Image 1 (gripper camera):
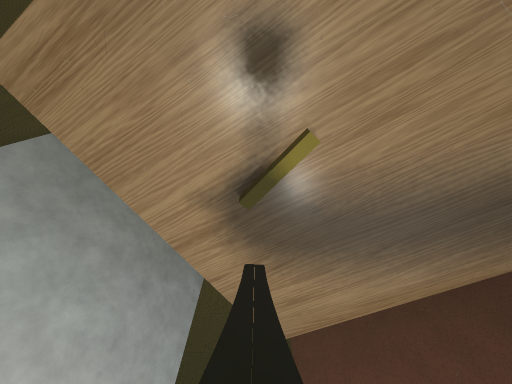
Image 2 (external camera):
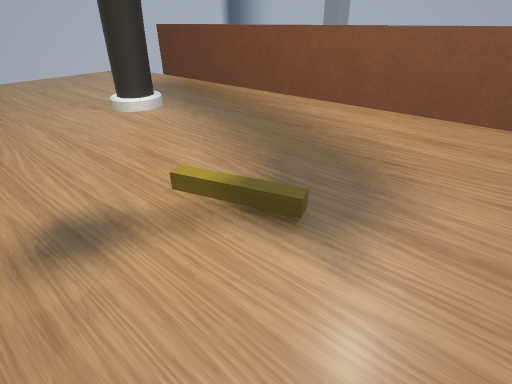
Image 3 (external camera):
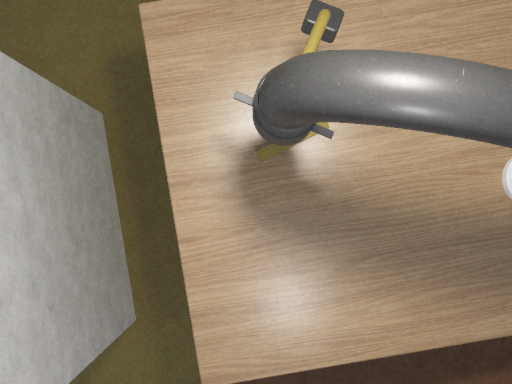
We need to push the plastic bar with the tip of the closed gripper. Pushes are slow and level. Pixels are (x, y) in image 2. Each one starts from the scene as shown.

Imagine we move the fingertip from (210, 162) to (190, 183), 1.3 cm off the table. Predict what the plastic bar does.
It slides, and turns counterclockwise by about 20° (seen from above).

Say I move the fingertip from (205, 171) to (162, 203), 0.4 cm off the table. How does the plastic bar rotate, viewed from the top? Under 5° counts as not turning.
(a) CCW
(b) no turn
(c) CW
a

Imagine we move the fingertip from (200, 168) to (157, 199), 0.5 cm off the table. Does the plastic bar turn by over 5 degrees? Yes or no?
Yes

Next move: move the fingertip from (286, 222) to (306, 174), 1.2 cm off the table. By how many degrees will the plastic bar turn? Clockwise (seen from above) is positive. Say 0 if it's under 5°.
-41

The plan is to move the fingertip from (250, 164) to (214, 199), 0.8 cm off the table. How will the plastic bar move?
It slides, and turns counterclockwise by about 35° (seen from above).

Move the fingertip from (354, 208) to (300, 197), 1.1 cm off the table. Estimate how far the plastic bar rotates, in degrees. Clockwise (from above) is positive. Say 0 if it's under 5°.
0

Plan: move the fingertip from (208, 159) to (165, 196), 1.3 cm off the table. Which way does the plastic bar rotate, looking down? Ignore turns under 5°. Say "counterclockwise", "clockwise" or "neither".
counterclockwise

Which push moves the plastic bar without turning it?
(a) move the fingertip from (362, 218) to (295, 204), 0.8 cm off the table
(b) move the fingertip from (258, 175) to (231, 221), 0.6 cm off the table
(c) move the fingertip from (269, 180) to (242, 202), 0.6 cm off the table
(a)
